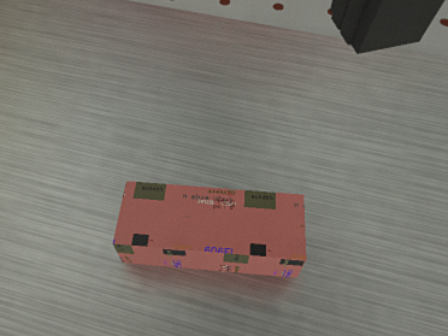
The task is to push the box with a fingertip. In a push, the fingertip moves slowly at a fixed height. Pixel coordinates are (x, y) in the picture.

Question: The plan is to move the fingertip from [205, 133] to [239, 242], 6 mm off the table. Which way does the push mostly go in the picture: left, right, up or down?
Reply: down

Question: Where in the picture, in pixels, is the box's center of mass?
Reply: [211, 229]

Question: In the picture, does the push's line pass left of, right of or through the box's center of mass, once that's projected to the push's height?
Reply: Right of it

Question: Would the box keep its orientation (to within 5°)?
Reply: No
